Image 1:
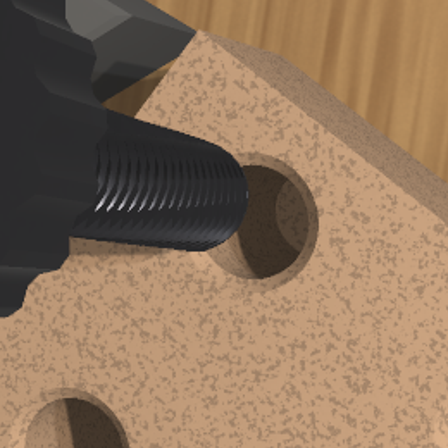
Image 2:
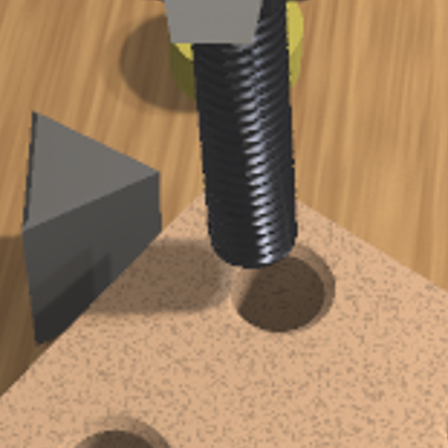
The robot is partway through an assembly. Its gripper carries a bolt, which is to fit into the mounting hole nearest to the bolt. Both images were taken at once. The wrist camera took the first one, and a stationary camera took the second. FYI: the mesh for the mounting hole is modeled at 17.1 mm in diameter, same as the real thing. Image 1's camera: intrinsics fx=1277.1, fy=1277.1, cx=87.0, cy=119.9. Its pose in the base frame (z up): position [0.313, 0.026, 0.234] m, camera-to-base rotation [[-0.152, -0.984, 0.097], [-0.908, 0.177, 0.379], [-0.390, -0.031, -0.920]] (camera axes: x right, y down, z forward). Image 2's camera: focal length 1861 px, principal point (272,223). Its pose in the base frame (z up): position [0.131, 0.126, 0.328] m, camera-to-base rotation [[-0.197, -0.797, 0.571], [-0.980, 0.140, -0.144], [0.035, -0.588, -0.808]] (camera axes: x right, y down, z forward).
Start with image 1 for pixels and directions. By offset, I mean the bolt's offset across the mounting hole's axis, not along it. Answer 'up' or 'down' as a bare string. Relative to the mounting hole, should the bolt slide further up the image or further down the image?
down
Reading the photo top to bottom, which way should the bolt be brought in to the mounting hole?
Toward the bottom
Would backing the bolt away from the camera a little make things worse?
Yes
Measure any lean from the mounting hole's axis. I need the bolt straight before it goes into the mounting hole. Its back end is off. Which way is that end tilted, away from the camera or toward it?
Away from the camera.
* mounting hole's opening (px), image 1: (248,222)
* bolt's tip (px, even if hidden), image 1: (198,196)
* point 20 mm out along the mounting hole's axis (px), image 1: (207,229)
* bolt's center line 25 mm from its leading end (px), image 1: (124,180)
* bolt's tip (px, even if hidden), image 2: (253,237)
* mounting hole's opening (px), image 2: (278,286)
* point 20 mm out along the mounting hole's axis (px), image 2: (282,221)
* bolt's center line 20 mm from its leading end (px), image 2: (247,159)
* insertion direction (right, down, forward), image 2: [-0.04, 0.59, 0.81]
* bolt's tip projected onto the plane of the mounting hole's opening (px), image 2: (252,268)
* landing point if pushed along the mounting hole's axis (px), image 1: (218,194)
